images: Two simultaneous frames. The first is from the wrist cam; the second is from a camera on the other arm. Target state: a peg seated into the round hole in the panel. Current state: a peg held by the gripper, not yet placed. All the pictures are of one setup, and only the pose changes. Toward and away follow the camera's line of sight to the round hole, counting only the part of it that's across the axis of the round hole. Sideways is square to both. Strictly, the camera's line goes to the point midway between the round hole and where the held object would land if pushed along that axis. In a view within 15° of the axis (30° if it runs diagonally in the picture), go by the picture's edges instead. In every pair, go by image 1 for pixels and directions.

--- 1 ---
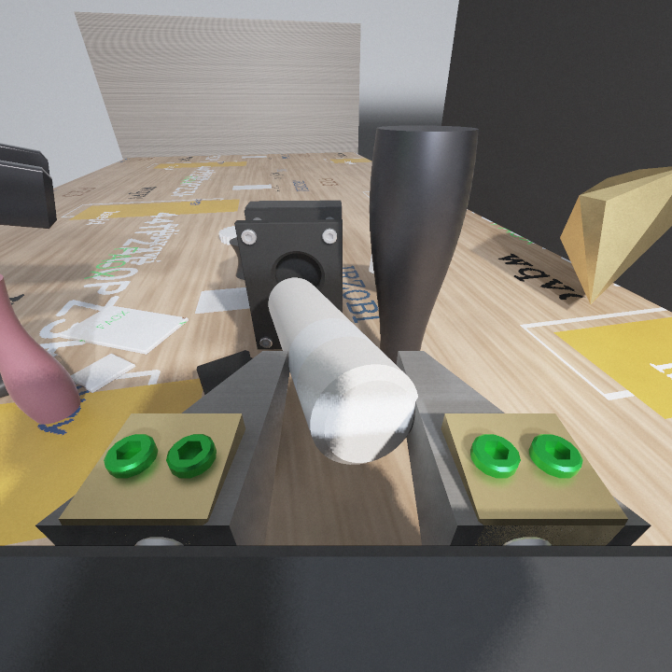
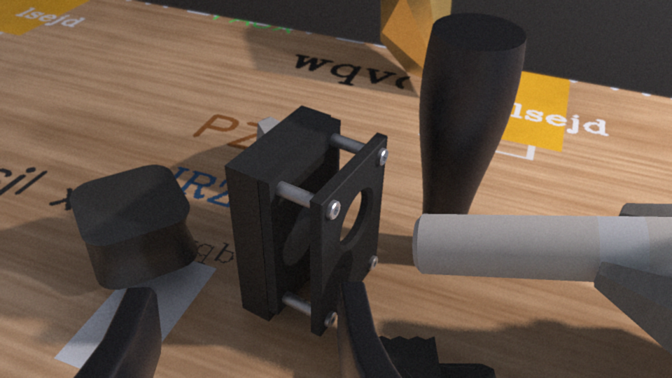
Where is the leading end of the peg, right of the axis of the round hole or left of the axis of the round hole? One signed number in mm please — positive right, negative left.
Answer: +0.3
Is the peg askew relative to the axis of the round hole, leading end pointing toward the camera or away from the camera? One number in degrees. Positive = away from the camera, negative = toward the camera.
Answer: +17.1
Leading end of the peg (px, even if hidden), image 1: (294, 302)
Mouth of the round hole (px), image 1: (298, 277)

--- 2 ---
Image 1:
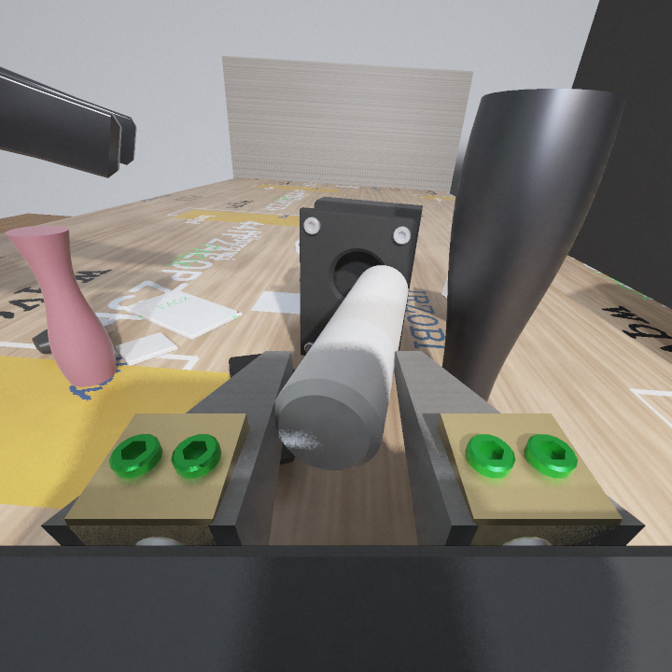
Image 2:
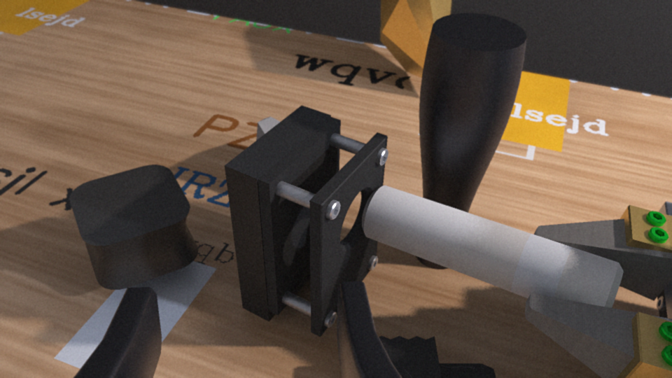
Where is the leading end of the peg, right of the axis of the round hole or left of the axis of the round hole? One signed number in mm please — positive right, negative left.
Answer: +10.7
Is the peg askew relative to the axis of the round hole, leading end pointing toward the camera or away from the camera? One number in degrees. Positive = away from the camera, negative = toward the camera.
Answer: +2.9
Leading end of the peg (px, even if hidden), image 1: (382, 289)
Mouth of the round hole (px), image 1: (357, 279)

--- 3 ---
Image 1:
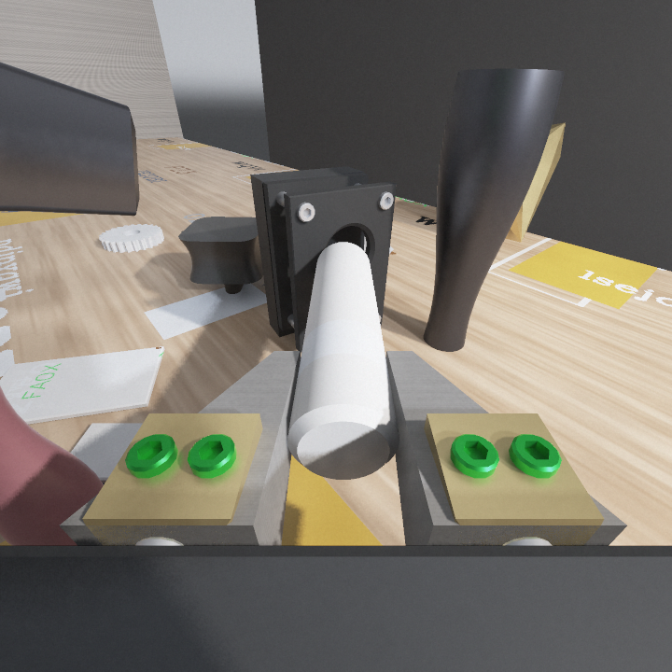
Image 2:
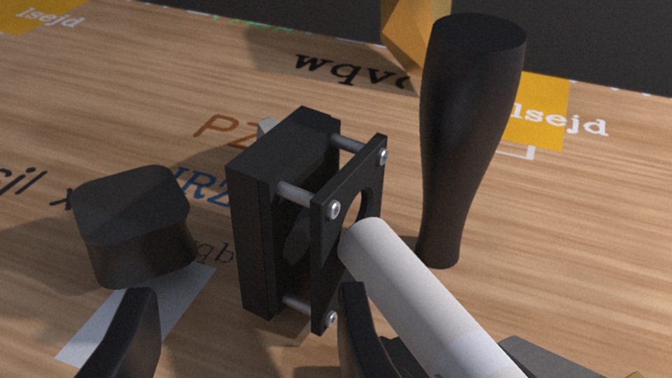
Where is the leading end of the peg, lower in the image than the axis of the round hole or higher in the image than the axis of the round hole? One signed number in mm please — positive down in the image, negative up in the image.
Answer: +5.4
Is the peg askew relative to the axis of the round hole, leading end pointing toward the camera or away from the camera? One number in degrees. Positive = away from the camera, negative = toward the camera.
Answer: +26.2
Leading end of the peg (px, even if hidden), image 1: (343, 266)
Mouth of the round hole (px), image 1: (350, 254)
